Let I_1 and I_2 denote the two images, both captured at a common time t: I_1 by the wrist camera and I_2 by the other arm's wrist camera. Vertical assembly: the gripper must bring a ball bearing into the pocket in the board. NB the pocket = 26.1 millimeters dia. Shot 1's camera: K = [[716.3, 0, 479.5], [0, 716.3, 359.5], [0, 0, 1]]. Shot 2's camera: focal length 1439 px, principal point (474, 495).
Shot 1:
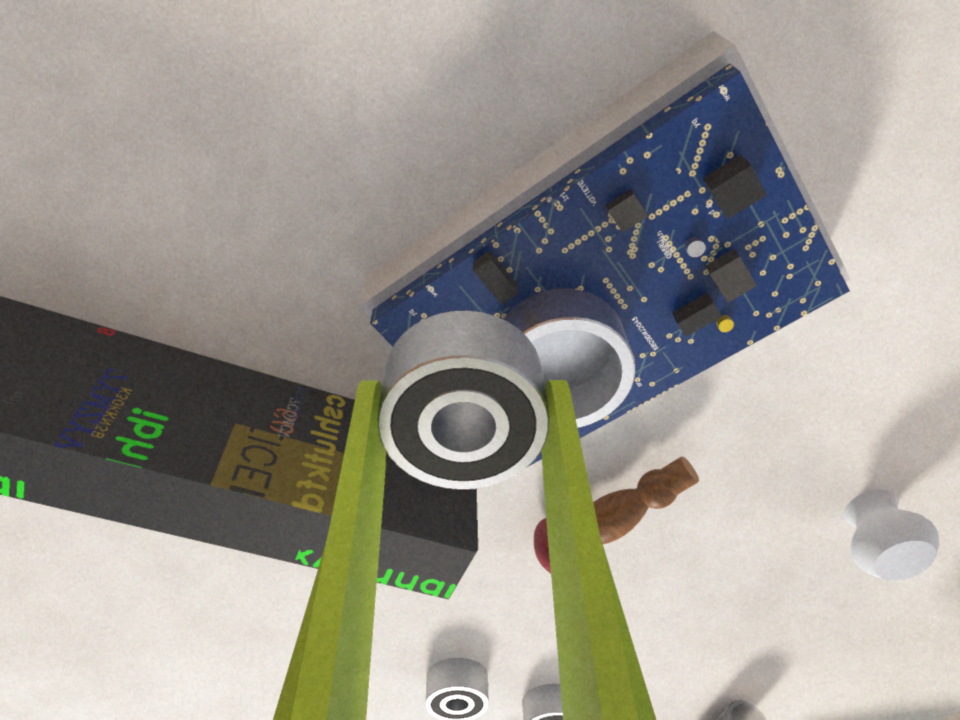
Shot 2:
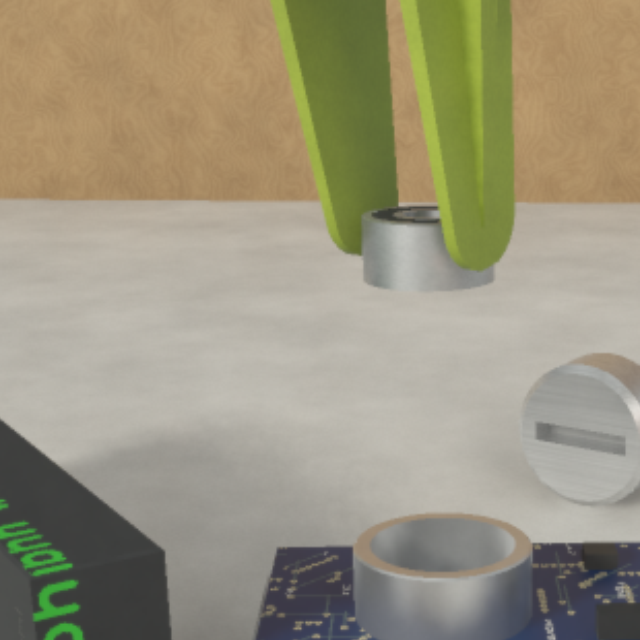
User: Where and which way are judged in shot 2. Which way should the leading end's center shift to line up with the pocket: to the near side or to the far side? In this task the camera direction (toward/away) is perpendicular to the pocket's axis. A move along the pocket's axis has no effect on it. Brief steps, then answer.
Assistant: Shot 2: leading end at (429, 278), pocket at (442, 543)
Shot 1: leading end at (463, 378), pocket at (566, 377)
Let g be the gap along the axis, d the offset away from shot 2's camera, and s the offset to the right in shot 2
s ≈ -2.0 mm
In shot 2 it looks 51.3 mm out along the axis: 0.93 g + 0.37 d = 51.3
In shot 1 it looks -3.1 mm out along the axis: 0.6 g - 0.74 d - 0.3 s = -3.1
Solving: g = 40.2 mm, d = 37.6 mm
So: Near side
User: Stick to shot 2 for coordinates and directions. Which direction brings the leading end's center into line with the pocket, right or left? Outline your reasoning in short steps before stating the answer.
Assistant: Leading end at (429, 278), pocket at (442, 543)
Gap along the axis ≈ 40.2 mm
Pushed straight in, it lands at (431, 474)
Its miss has a component of 10.5 px left
Scale that way ≈ 5.24 px/mm
Offset = 10.5 / 5.24 = 2.0 mm
So: Right
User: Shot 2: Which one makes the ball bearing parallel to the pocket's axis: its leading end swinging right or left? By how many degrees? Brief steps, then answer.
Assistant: Leading end at (429, 278)
10 mm back along its center line: (428, 226)
If it were straight, that would be at (428, 227)
The difference has a component of 0.1 px left
At about 5.23 px/mm, that's 0.1 / 5.23 = 0.0 mm
Its rear end leans asin(0.0 / 10) = 0° that way
So: 0°
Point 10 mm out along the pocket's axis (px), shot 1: (571, 404)
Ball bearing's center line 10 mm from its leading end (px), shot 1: (463, 417)
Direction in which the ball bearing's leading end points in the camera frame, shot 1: [-0.01, -0.56, 0.83]
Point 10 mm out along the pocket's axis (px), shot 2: (442, 491)
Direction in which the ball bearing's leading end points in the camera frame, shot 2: [0.00, 0.94, 0.33]
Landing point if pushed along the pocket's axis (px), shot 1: (462, 264)
